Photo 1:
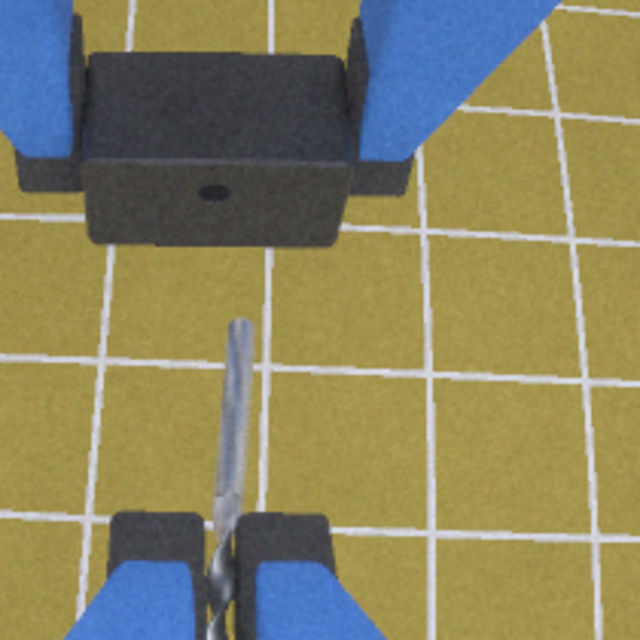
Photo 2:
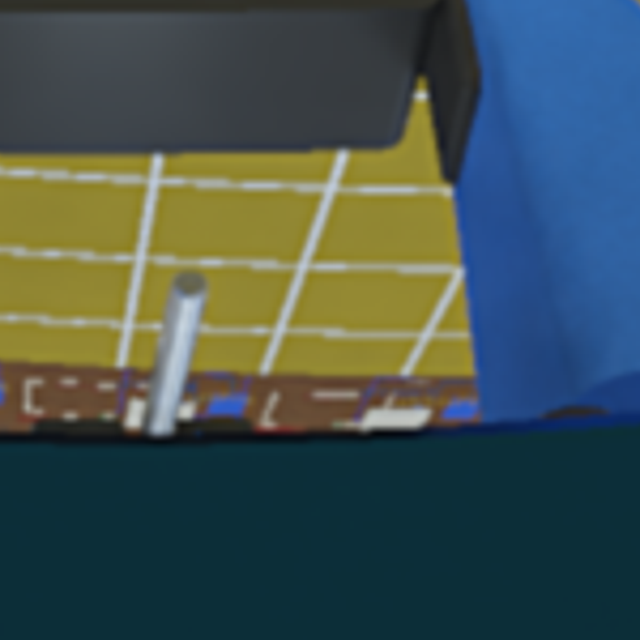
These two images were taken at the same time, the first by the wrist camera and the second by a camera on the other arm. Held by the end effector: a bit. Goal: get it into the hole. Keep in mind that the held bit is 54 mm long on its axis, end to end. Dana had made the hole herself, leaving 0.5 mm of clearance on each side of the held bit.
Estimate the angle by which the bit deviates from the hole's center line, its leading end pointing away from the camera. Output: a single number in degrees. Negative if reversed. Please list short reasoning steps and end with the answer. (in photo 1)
If it were straight, the bit would be seen about 63° from end-on
It's seen about 53° from end-on
Its rear end leans 63 - 53 = 10° nearer to the camera, so its leading end points further from the camera
Answer: 10

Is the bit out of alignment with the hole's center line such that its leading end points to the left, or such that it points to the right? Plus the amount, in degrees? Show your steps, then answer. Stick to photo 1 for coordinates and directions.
Leading end at (241, 325)
30 mm back along its center line: (224, 546)
If it were straight, that would be at (245, 564)
The difference has a component of 20.4 px to the left
At about 9.09 px/mm, that's 20.4 / 9.09 = 2.2 mm
Its rear end leans asin(2.2 / 30) = 4° that way, so its leading end points to the right
Answer: Right, 4°

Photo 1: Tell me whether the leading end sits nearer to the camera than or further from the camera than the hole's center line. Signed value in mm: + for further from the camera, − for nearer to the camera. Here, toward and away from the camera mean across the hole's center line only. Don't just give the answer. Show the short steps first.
Photo 1: leading end at (241, 325), hole at (214, 194)
Photo 2: leading end at (190, 282), hole at (168, 78)
Let g be the gap along the axis, d the offset away from photo 1's camera, and s the offset to the right in photo 1
s ≈ 3.2 mm
In photo 1 it looks 15.9 mm out along the axis: 0.83 g + 0.55 d - 0.01 s = 15.9
In photo 2 it looks 18.1 mm out along the axis: 0.57 g - 0.82 d - 0.02 s = 18.1
Solving: g = 23.2 mm, d = -6.0 mm
Answer: -6.0

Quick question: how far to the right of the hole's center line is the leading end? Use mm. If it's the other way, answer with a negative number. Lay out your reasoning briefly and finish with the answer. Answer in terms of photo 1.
Leading end at (241, 325), hole at (214, 194)
Gap along the axis ≈ 23.2 mm
Pushed straight in, it lands at (237, 167)
Its miss has a component of 23.7 px to the right
Scale that way ≈ 7.52 px/mm
Offset = 23.7 / 7.52 = 3.2 mm
Answer: 3.2

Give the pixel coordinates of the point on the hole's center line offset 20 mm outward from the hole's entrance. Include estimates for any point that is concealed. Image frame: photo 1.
(216, 325)

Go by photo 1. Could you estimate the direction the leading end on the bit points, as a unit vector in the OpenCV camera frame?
[0.12, -0.83, 0.55]

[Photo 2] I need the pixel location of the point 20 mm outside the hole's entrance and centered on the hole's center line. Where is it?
(159, 204)

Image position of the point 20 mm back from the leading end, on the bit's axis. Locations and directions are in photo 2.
(162, 405)

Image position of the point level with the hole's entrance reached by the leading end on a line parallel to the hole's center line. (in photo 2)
(206, 144)

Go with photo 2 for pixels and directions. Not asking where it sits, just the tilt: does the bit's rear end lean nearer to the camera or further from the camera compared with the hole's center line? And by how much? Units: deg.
Nearer, 11°

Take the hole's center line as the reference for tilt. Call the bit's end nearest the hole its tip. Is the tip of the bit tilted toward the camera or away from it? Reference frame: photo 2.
away
